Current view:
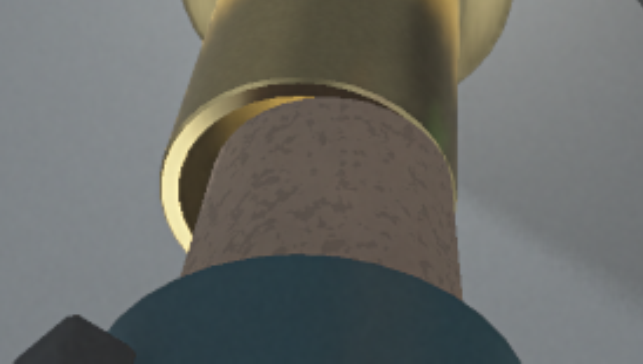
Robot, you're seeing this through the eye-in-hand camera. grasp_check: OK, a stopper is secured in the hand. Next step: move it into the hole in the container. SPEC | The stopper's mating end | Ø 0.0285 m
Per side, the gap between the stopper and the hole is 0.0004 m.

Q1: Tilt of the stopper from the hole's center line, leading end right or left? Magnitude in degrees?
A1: left, 2°
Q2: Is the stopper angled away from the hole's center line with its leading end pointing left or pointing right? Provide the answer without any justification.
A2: left
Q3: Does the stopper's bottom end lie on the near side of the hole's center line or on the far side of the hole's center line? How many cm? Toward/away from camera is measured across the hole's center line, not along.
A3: near side, 0.34 cm
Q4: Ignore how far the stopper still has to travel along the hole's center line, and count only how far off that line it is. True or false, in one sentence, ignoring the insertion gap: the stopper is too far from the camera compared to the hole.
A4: False, it is not too far from the camera.
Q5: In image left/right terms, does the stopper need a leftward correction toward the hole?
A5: Yes
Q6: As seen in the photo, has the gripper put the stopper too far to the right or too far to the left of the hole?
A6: It has put it too far to the right.
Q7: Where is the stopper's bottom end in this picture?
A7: (332, 191)
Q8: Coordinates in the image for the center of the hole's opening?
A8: (307, 201)
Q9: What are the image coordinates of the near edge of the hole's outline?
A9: (322, 98)
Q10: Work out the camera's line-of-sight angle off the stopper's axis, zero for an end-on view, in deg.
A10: 45°
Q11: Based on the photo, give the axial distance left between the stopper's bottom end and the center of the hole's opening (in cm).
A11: 0.16 cm
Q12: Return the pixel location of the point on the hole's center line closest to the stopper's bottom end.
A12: (305, 211)
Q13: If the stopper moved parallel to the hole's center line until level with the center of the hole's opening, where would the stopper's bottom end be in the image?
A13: (333, 181)
